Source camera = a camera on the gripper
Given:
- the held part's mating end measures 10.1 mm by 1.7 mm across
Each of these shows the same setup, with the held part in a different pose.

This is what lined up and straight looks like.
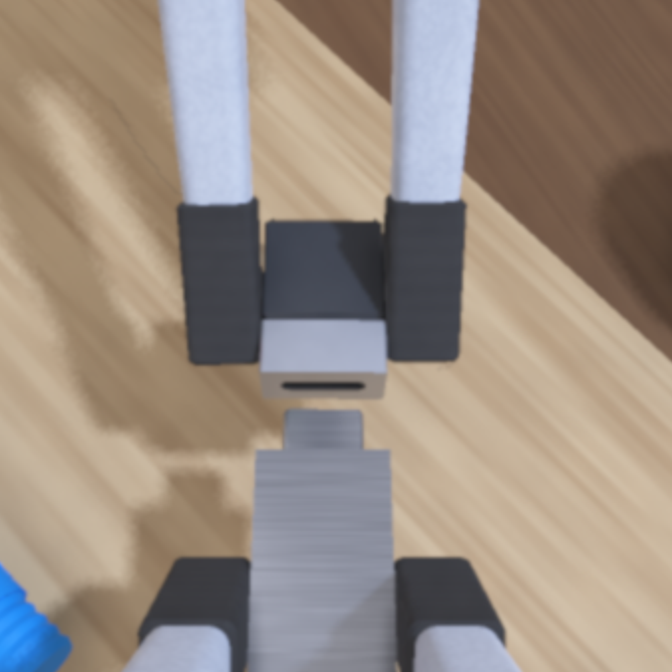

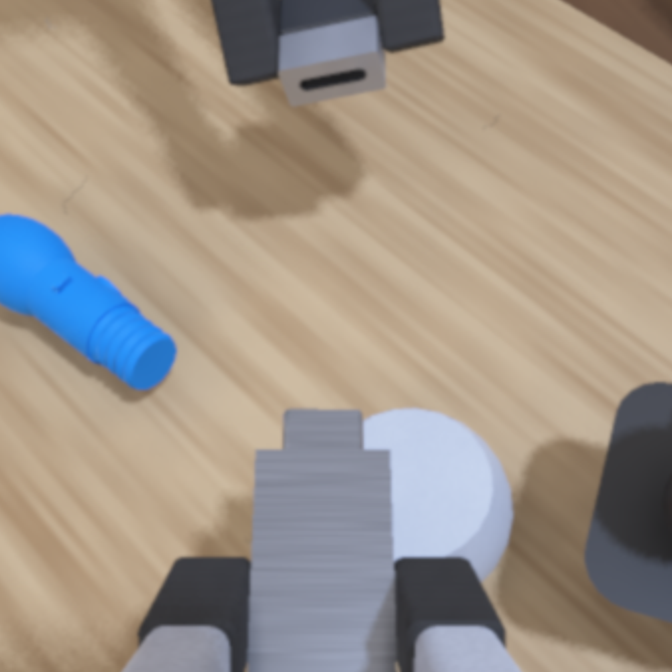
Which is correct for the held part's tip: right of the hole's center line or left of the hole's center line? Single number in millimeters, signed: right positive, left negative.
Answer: -1.1
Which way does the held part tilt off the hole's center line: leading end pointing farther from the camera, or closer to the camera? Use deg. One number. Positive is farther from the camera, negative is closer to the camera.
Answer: 0
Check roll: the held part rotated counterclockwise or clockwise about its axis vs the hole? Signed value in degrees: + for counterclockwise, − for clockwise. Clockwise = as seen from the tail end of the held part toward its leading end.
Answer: -15
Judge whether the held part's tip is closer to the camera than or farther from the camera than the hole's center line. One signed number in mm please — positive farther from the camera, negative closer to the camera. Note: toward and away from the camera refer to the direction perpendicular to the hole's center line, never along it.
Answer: -3.5
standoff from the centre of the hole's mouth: 59.8 mm

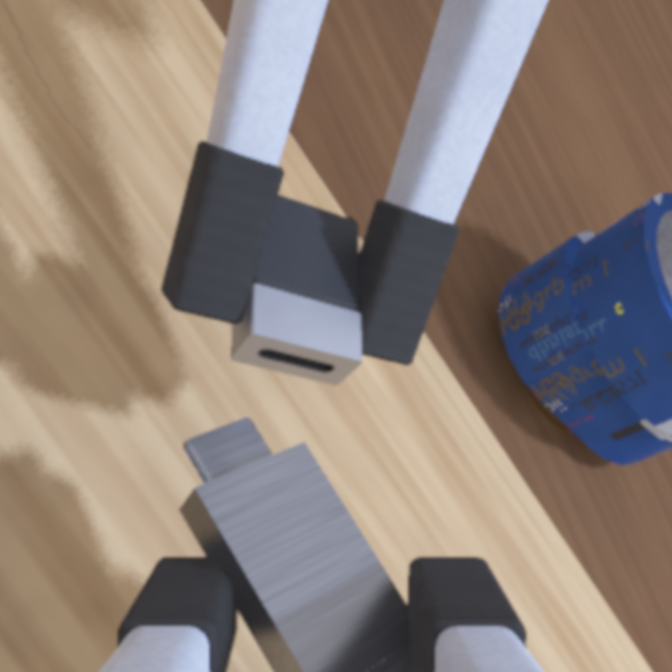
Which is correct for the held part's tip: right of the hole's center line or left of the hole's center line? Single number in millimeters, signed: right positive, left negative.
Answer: -9.8
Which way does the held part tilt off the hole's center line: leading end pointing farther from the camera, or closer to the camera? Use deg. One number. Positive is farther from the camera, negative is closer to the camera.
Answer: -7
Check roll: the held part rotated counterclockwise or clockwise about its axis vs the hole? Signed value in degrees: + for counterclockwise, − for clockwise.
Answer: 0
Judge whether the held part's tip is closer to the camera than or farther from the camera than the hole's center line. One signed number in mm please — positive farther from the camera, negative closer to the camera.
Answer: -3.2
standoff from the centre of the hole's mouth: 11.9 mm

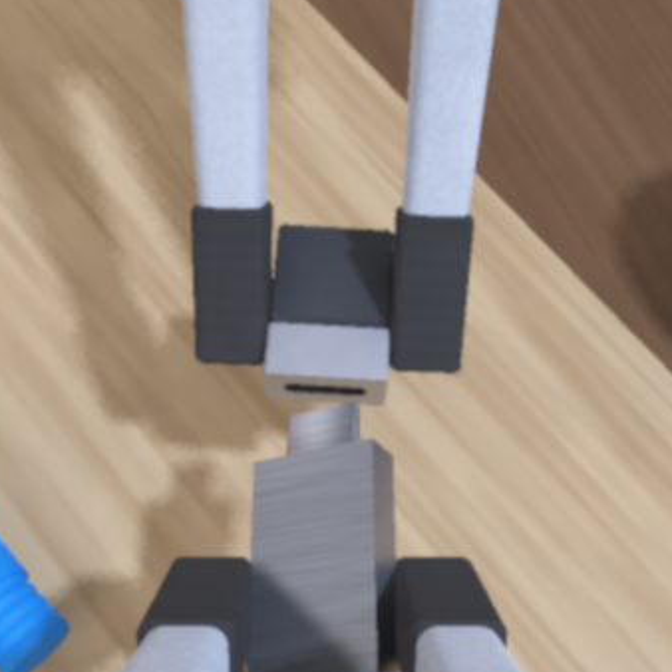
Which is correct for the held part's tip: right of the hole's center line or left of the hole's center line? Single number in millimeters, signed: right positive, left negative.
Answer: -0.1
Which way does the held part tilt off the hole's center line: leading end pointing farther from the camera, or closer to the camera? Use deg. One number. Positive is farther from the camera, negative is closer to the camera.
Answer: 0
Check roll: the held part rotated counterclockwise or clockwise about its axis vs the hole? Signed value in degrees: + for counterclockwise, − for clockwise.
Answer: 28
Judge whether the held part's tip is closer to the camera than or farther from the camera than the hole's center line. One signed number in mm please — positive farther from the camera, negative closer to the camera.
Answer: -2.4
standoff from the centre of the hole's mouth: 4.3 mm

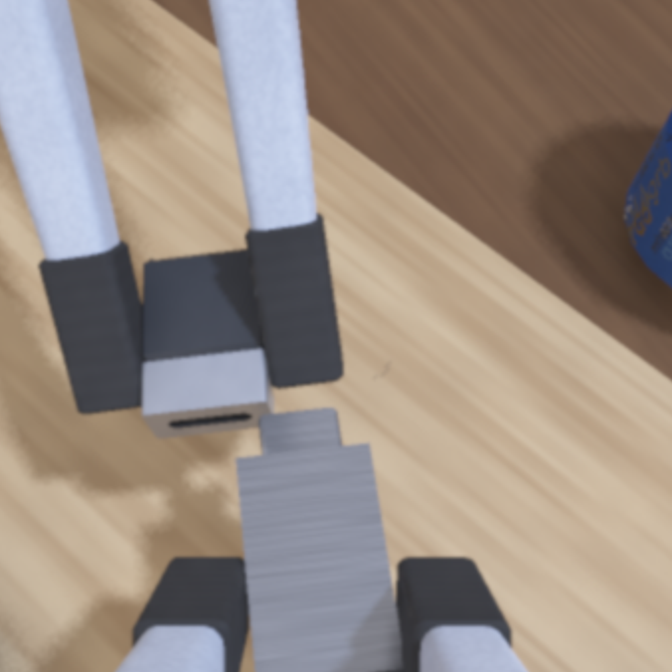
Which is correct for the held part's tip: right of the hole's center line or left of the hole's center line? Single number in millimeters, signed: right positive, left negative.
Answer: 11.1
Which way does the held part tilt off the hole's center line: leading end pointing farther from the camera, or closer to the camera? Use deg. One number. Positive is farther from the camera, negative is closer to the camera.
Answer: 1
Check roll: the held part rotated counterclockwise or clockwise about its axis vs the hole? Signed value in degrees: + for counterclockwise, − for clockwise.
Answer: -6
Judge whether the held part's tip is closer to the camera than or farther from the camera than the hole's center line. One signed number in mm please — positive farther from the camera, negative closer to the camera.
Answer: -2.5
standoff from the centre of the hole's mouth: 0.7 mm

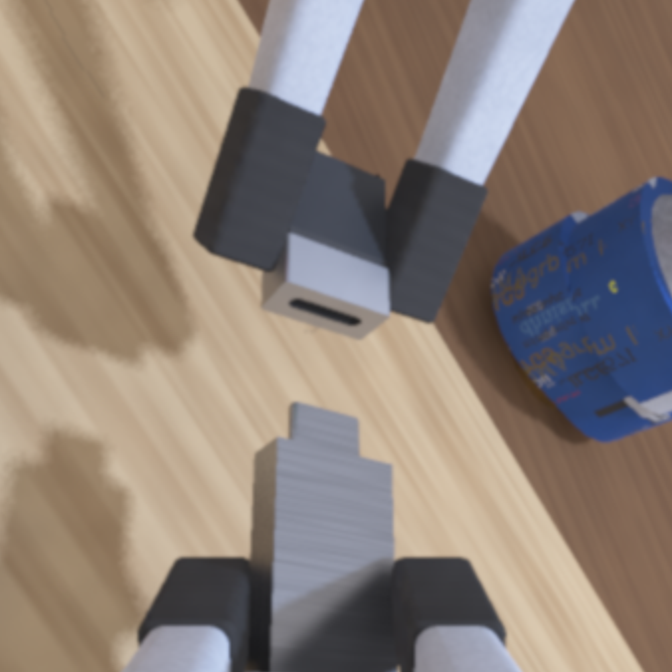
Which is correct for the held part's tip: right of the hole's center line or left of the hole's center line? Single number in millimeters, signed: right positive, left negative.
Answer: -0.1
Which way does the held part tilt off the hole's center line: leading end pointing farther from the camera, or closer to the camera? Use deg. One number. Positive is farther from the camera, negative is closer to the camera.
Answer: 0
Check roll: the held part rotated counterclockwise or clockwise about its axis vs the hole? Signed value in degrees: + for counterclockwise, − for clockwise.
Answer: 0
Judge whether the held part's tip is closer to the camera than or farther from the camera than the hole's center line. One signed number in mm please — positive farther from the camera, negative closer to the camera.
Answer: 0.2
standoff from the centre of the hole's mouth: 14.5 mm

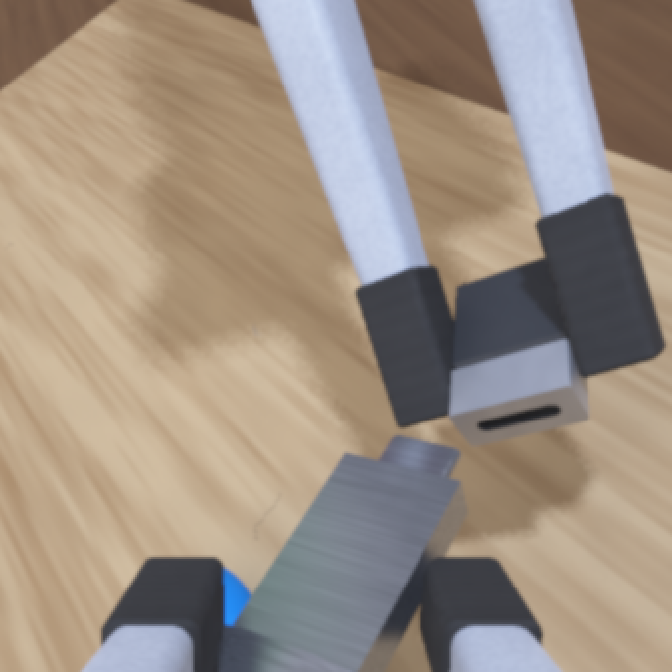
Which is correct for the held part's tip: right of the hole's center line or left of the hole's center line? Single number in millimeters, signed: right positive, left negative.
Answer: -11.3
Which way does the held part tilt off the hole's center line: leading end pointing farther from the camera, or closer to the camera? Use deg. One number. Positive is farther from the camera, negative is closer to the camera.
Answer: 4
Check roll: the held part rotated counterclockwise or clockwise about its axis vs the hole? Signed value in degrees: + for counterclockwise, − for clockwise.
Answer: -15
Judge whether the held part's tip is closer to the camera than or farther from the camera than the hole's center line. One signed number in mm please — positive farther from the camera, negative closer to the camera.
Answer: 3.7
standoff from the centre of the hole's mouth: 2.1 mm

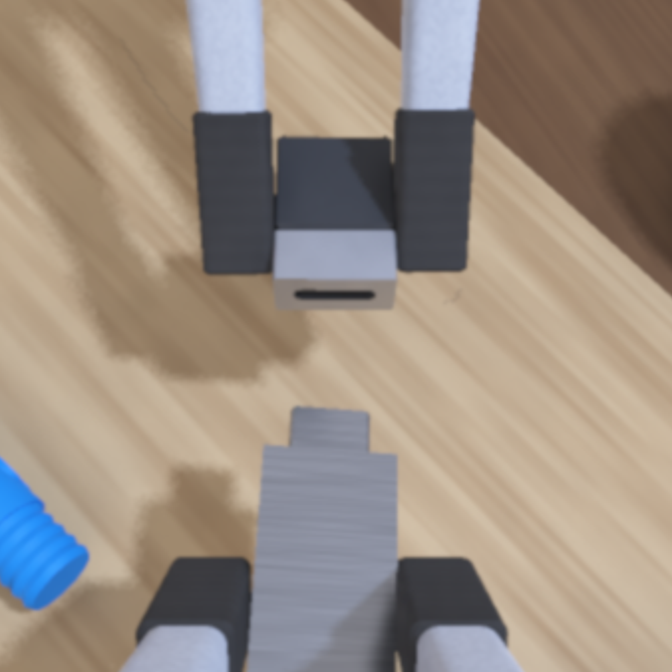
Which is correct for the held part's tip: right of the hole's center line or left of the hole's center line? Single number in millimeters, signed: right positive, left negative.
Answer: -0.5
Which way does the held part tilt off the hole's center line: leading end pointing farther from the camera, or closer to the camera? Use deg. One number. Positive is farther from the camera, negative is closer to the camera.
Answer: 0
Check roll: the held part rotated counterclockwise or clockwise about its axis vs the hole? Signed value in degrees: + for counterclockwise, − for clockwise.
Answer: -5
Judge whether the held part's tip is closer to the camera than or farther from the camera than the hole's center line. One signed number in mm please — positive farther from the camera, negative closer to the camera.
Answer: 1.3
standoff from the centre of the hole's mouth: 16.2 mm
